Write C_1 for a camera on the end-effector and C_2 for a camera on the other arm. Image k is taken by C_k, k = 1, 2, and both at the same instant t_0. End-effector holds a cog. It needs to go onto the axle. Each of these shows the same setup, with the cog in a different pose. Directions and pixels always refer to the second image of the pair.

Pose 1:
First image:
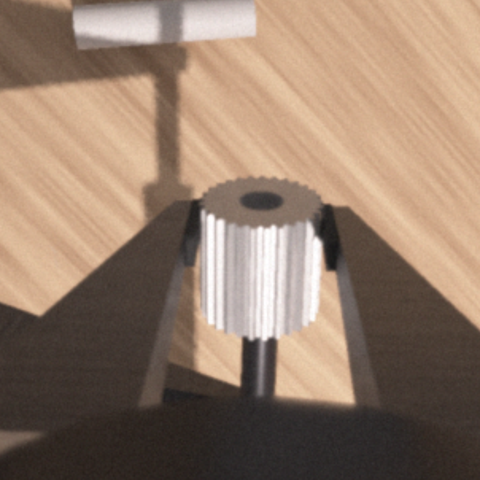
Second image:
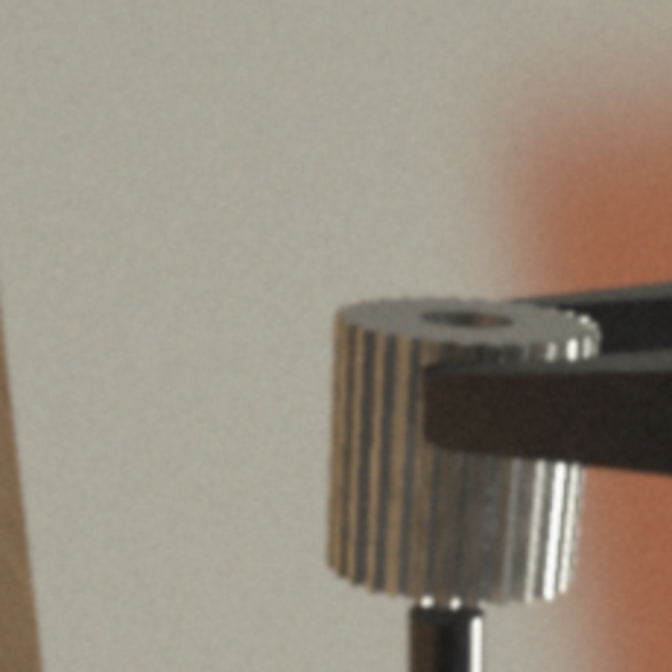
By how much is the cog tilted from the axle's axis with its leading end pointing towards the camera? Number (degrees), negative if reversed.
-1

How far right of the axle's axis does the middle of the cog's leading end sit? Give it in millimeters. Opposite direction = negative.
0
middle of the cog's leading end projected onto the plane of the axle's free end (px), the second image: (449, 601)

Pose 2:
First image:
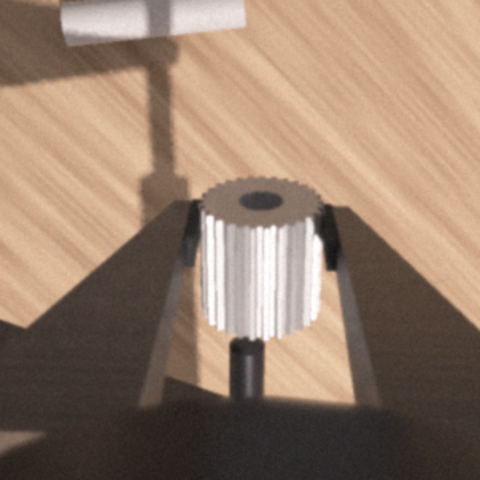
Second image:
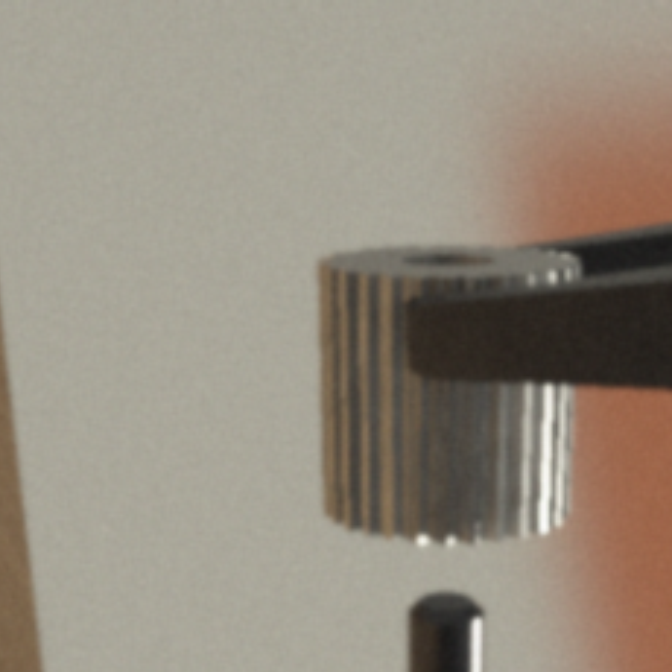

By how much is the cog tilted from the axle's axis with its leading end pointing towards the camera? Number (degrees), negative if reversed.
0

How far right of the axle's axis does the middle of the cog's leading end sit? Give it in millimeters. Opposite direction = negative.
0
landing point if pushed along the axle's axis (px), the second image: (444, 591)

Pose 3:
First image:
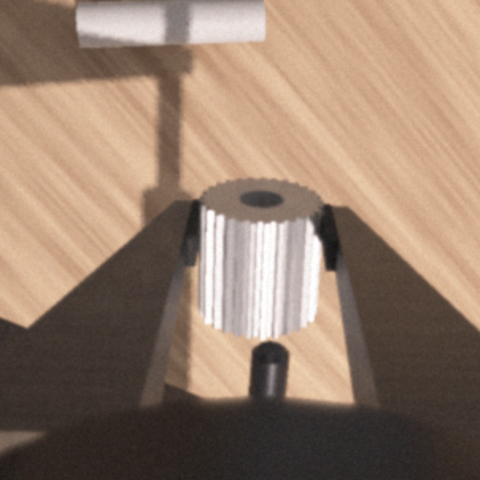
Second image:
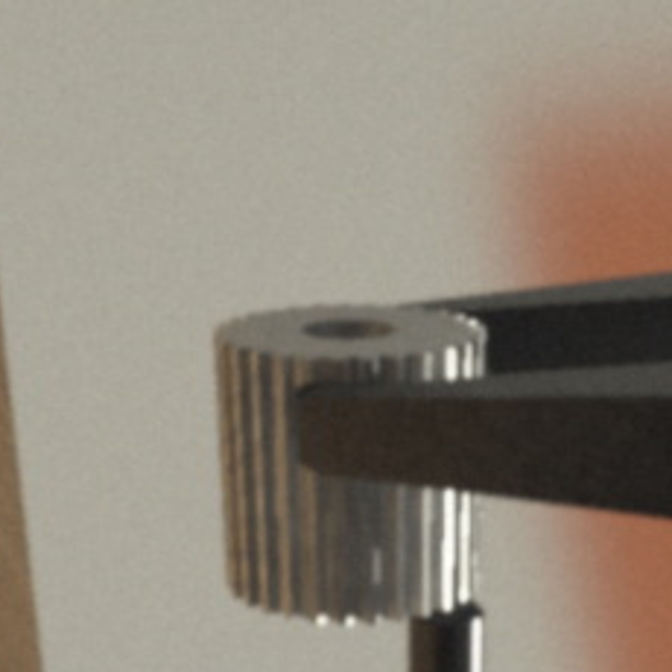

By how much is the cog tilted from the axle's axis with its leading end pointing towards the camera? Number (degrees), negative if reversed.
-2

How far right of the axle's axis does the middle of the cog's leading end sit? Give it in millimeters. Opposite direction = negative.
-8
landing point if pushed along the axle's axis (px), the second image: (352, 612)
